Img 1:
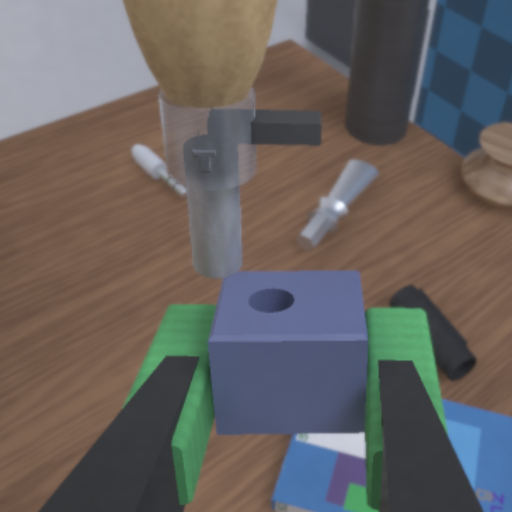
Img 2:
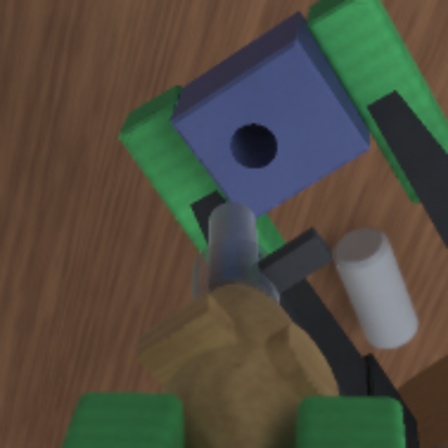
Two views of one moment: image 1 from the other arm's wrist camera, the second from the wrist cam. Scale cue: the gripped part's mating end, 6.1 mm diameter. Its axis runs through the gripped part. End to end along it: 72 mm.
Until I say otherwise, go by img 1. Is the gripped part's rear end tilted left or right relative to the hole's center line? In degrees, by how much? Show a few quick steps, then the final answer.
Tip at (218, 264)
20 mm back along its center line: (208, 115)
If it were straight, that would be at (205, 108)
The difference has a component of 3.8 px right
At about 9.13 px/mm, that's 3.8 / 9.13 = 0.4 mm
Its rear end leans asin(0.4 / 20) = 1° that way, so its tip points left
Answer: Right, 1°

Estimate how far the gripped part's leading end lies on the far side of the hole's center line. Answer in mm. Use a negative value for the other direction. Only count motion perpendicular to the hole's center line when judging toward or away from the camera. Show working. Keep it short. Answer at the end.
Img 1: tip at (218, 264), hole at (271, 300)
Img 2: tip at (232, 222), hole at (253, 146)
Let g be the gap along the axis, d the offset away from img 1's camera, and s the offset to the right in img 1
s ≈ -6.7 mm
In img 1 it looks 4.8 mm out along the axis: 0.85 g + 0.52 d + 0.02 s = 4.8
In img 2 it looks 10.1 mm out along the axis: 0.35 g - 0.58 d - 0.74 s = 10.1
Solving: g = 8.2 mm, d = -3.9 mm
Answer: -3.9

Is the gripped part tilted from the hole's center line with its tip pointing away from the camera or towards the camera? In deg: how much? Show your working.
Tip at (218, 264)
20 mm back along its center line: (208, 115)
If it were straight, that would be at (205, 108)
The difference has a component of 6.1 px towards the camera
At about 2.46 px/mm, that's 6.1 / 2.46 = 2.5 mm
Its rear end leans asin(2.5 / 20) = 7° that way, so its tip points away from the camera
Answer: Away, 7°
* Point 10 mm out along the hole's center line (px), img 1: (268, 235)
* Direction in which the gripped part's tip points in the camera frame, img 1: [-0.04, 0.83, 0.56]
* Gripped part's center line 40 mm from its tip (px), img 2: (240, 410)
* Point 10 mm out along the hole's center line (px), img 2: (248, 173)
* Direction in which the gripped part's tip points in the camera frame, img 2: [-0.10, -0.53, 0.84]
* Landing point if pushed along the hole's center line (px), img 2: (237, 197)
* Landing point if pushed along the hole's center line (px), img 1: (222, 319)

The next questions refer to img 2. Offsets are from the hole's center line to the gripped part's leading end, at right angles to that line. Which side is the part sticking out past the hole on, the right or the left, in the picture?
left
